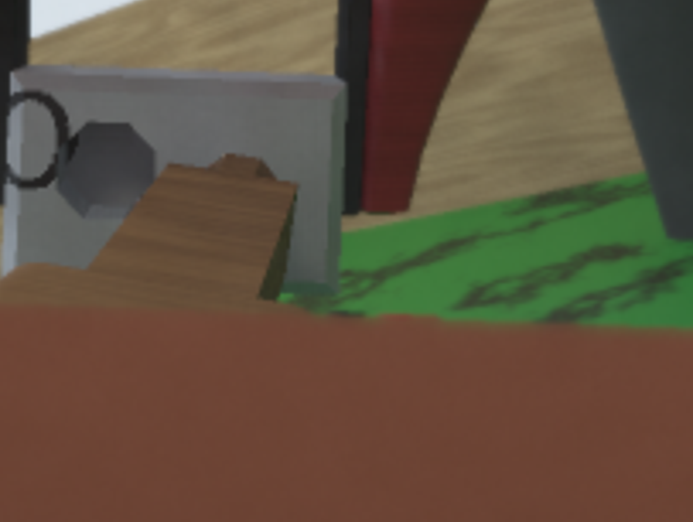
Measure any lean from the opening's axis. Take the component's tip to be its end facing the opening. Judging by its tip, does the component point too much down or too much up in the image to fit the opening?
up
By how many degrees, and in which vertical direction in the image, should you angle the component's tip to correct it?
7° down
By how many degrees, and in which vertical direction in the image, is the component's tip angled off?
7° up
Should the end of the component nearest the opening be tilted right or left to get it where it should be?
left
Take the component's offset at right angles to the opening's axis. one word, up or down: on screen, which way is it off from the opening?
down
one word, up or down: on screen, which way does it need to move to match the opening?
up
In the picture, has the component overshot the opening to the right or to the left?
It has overshot to the right.
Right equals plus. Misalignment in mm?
12.7 mm
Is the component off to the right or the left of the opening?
It's off to the right.
